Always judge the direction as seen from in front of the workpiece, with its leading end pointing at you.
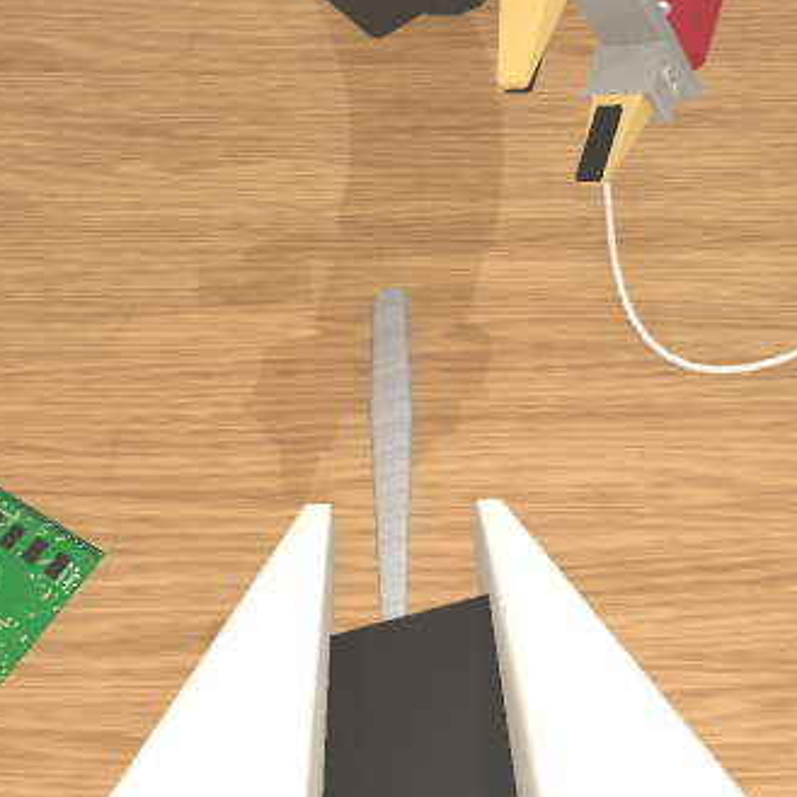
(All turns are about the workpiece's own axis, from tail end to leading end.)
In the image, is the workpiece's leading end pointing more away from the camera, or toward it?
Away
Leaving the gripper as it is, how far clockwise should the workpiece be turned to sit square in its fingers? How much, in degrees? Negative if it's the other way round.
-20
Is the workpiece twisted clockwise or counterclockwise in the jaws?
Clockwise
